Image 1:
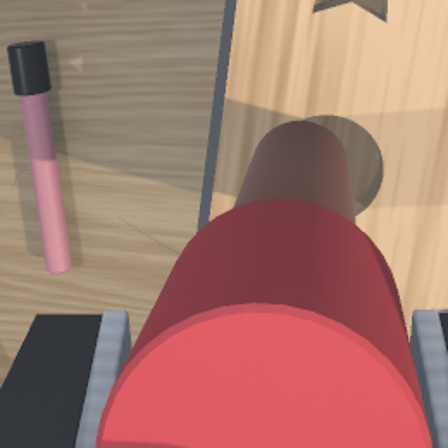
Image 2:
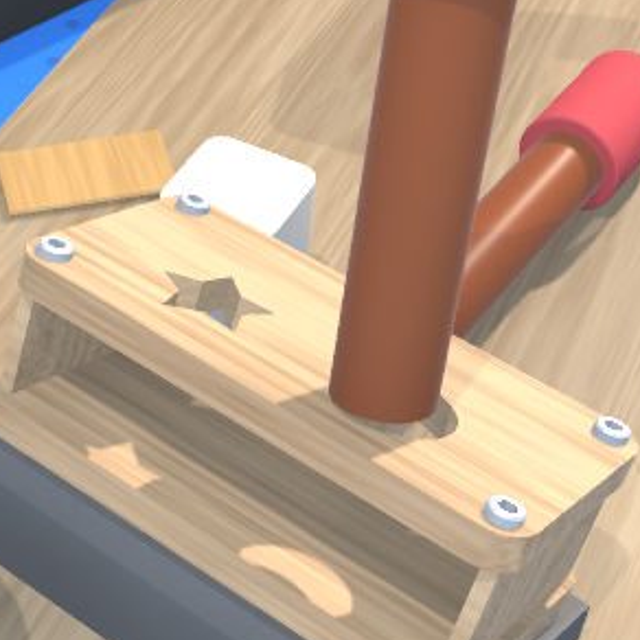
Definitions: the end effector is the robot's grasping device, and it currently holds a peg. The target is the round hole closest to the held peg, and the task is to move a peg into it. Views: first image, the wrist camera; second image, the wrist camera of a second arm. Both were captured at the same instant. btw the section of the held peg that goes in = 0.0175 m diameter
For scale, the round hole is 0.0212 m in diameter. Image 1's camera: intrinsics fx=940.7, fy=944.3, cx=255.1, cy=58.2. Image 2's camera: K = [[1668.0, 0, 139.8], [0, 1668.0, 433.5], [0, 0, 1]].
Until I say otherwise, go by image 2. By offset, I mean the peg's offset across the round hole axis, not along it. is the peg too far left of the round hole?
yes

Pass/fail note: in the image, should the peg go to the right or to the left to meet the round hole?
To the right

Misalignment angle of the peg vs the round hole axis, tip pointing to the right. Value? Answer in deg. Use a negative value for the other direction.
9

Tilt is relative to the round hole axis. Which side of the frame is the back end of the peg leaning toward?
Left

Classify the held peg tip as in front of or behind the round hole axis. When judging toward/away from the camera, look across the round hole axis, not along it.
in front

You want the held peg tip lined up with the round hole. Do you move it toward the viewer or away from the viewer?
away
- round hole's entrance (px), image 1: (325, 170)
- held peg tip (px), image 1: (300, 169)
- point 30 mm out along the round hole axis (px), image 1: (337, 243)
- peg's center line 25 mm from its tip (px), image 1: (295, 204)
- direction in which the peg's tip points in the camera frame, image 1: [0.07, -0.10, 0.99]
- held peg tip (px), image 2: (383, 395)
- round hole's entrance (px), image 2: (395, 402)
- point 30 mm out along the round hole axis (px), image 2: (458, 239)
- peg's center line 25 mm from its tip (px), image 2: (408, 252)
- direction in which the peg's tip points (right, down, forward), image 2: [-0.08, 0.86, 0.51]
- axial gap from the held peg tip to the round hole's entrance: 3 mm
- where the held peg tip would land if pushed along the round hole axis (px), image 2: (378, 409)
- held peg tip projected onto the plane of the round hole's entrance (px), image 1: (299, 164)

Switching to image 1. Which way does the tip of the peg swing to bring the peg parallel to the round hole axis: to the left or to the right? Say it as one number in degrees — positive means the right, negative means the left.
-3
